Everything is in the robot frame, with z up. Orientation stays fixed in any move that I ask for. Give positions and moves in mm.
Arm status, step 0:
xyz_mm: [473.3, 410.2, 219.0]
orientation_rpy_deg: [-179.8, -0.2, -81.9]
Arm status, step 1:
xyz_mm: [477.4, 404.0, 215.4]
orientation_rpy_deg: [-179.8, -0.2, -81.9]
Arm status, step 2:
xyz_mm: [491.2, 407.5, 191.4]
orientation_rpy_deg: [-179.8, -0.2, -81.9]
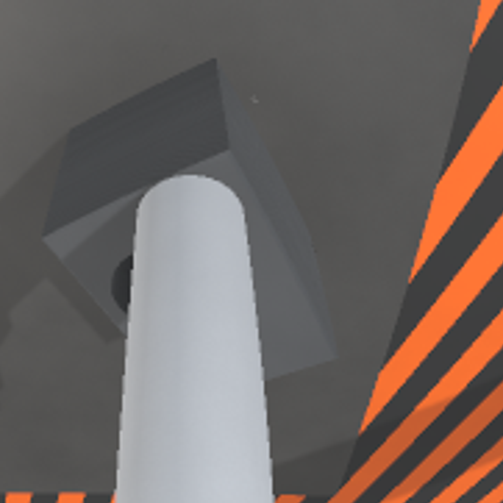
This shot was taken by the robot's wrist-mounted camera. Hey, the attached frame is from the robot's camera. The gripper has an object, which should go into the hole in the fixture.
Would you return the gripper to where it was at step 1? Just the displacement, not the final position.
[-13.8, -3.5, 24.0]
